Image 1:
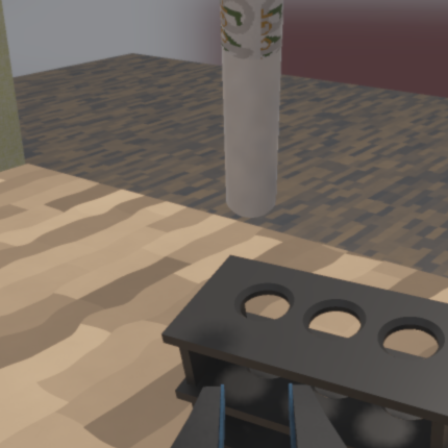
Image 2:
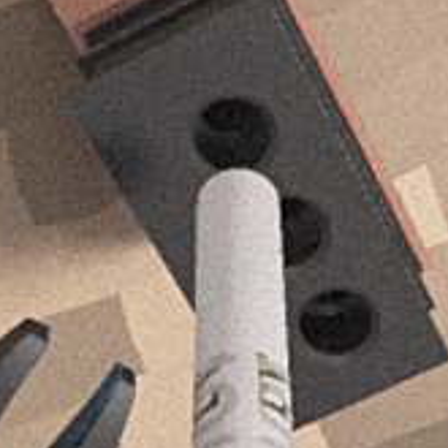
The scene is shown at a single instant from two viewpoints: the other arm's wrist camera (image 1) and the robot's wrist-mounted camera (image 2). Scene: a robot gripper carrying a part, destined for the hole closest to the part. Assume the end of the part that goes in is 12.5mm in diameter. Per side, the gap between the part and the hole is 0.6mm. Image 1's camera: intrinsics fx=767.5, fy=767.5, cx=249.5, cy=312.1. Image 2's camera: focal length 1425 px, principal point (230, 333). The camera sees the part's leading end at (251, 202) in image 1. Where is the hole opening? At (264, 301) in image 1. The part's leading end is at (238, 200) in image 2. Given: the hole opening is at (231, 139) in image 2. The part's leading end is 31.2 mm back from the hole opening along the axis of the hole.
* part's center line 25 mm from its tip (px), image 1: (251, 118)
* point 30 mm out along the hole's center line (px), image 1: (252, 208)
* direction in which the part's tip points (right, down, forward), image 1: [0.00, 0.65, 0.76]
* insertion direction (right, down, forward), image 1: [0.11, 0.77, 0.63]
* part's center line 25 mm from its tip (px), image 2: (239, 299)
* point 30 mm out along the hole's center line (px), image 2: (234, 204)
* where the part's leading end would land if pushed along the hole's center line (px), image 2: (234, 132)
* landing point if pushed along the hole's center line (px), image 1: (263, 298)
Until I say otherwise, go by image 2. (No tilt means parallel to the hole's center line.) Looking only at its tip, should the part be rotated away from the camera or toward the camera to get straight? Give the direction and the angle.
Away from the camera, 12°
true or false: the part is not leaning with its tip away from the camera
true
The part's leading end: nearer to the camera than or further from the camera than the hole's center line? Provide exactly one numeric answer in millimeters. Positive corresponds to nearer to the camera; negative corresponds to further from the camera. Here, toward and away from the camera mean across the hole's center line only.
+1.2
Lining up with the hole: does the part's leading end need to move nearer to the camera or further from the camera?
further
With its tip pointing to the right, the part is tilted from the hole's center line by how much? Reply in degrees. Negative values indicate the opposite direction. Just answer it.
+1
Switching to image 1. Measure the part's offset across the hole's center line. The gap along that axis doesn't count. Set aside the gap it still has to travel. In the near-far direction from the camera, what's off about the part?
It's too far from the camera.
